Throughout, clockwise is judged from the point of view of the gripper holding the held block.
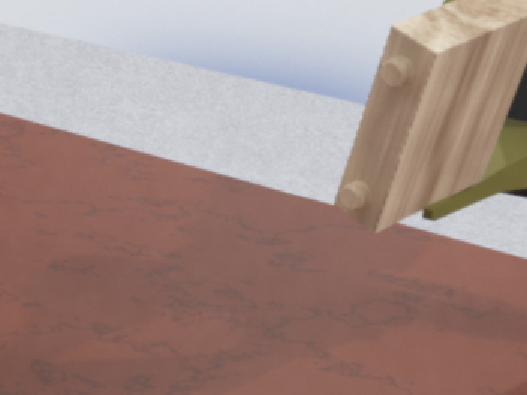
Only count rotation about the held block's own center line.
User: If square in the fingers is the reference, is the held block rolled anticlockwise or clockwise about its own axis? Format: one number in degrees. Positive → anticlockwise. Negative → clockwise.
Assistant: 17.3
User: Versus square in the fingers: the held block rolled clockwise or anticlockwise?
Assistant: Anticlockwise
